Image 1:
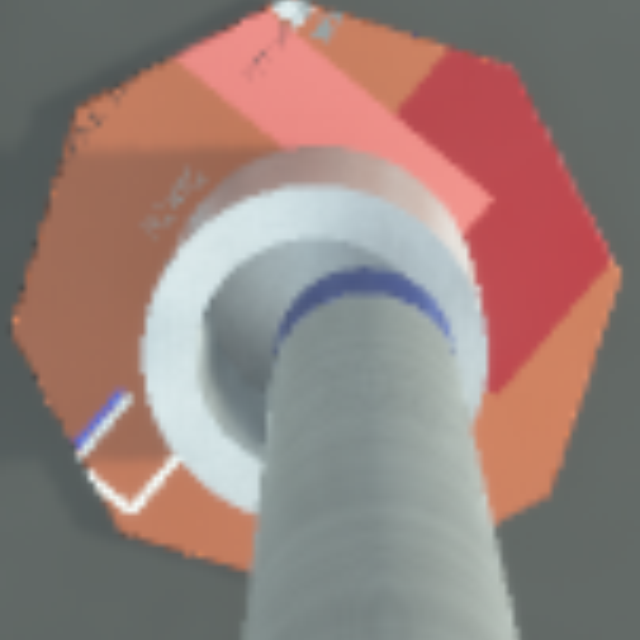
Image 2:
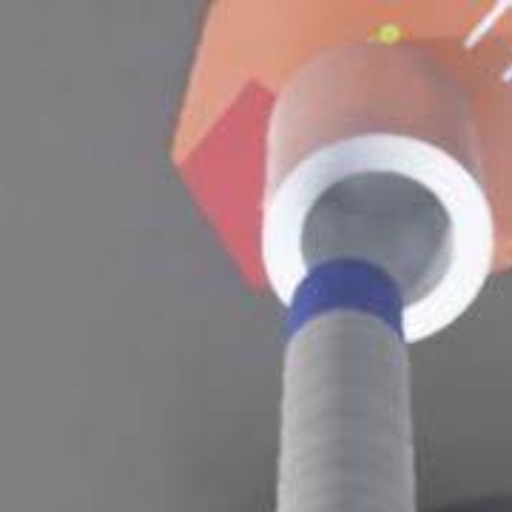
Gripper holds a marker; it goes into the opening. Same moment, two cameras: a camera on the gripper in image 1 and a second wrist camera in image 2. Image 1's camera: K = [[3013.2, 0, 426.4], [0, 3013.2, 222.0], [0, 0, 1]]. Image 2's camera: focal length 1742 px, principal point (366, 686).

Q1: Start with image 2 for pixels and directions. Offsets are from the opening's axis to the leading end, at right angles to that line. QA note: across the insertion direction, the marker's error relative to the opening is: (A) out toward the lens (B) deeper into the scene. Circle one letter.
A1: B
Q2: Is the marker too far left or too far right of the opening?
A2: left
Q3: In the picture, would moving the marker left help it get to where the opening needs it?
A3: No
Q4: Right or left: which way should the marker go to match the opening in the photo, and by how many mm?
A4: Right, 4.2 mm
